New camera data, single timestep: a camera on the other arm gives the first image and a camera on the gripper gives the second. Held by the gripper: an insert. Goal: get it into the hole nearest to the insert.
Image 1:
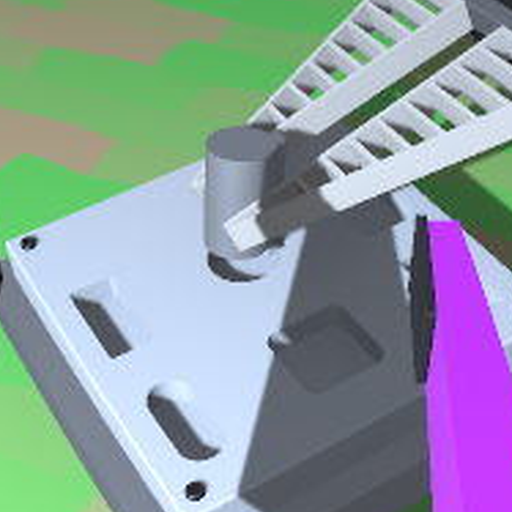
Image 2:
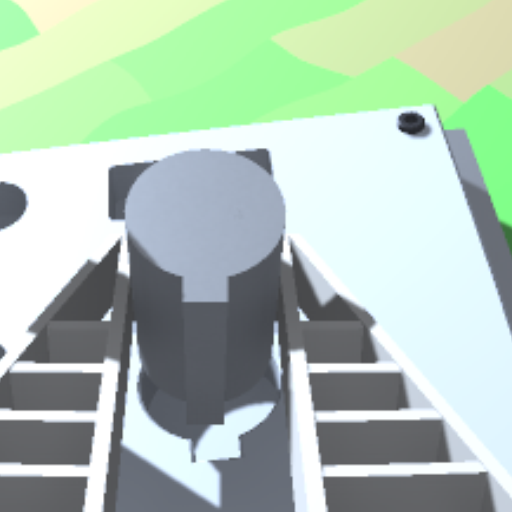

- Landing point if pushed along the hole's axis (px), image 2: (209, 373)
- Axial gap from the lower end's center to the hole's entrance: 6 mm
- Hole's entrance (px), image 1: (243, 255)
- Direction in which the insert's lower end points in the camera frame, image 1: [-0.08, 0.87, 0.48]
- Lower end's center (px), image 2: (205, 344)

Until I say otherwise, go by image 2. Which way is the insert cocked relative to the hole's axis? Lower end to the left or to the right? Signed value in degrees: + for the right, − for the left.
-4

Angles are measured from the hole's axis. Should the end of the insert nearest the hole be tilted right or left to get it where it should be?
right

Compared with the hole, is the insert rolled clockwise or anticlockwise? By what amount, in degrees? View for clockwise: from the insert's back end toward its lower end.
Clockwise, 5°

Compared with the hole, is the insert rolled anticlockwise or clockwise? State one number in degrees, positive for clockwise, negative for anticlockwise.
+5
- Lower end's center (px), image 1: (237, 240)
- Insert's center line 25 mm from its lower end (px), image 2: (205, 233)
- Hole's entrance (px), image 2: (210, 381)

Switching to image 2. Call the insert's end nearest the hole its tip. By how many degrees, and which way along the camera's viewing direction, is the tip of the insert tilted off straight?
10° away from the camera

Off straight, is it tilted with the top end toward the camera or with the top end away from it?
Top toward
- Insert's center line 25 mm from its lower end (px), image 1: (240, 158)
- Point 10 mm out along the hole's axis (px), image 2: (203, 334)
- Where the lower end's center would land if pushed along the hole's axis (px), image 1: (238, 257)
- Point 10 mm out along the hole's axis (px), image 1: (240, 228)

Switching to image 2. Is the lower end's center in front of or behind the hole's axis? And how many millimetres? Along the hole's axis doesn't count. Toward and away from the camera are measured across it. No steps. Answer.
Behind, 1 mm

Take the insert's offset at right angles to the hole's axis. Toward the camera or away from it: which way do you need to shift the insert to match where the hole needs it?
Toward

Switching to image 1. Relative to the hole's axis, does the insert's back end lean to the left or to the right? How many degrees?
Right, 7°

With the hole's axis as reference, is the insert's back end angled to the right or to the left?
Right
